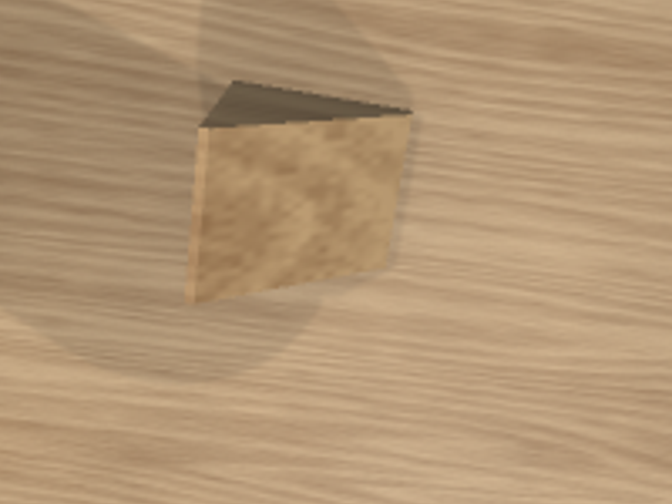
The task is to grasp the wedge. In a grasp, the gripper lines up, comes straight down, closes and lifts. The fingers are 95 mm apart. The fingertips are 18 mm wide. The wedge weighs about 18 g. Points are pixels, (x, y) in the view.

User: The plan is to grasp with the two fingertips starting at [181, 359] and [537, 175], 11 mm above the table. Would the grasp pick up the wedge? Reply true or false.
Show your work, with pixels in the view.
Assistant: Way in: clear.
The fingers overlap it by 9 mm from their tips.
They meet a corner or a slope.
That's too steep for friction to hold.
Answer: false
